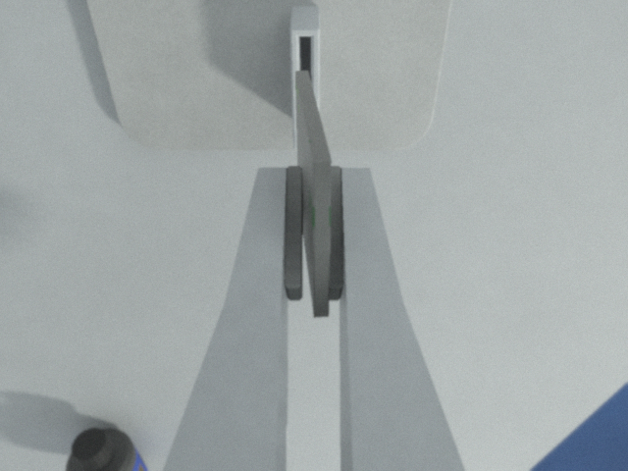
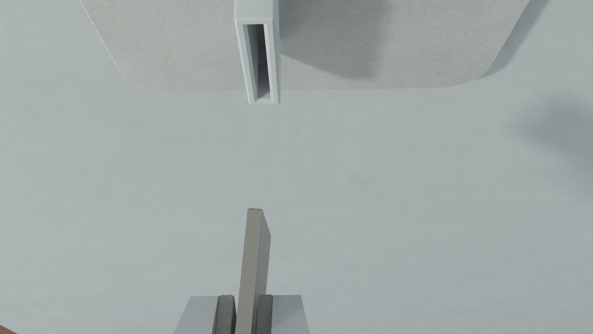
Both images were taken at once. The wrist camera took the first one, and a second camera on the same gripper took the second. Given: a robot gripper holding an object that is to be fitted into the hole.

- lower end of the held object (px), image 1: (302, 139)
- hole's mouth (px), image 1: (305, 94)
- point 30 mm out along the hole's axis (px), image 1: (303, 171)
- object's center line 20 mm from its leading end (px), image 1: (313, 198)
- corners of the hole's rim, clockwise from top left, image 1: (298, 37), (311, 37), (311, 143), (300, 143)
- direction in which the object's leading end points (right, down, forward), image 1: [-0.09, -0.57, 0.82]
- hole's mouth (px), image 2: (260, 68)
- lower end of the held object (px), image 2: (260, 222)
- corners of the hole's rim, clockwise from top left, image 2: (246, 26), (263, 26), (270, 101), (257, 101)
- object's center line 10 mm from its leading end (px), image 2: (254, 287)
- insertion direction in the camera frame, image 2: [-0.01, -0.94, 0.35]
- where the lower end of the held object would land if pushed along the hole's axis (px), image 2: (262, 79)
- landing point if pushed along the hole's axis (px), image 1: (304, 77)
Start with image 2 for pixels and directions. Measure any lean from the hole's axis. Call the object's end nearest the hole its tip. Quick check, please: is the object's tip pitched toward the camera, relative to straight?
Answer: Yes
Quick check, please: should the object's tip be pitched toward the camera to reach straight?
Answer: No
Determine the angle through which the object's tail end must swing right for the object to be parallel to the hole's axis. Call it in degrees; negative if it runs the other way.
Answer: 5
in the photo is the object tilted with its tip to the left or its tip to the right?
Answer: right
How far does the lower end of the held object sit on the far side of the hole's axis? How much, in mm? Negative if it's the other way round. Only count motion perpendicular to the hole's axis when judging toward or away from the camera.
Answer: 3.8
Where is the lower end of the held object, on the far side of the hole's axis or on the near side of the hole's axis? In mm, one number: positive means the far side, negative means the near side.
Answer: 3.8
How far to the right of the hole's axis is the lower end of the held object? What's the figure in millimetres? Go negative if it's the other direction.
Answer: 0.4
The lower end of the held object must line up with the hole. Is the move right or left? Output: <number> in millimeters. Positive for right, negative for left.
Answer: -0.4
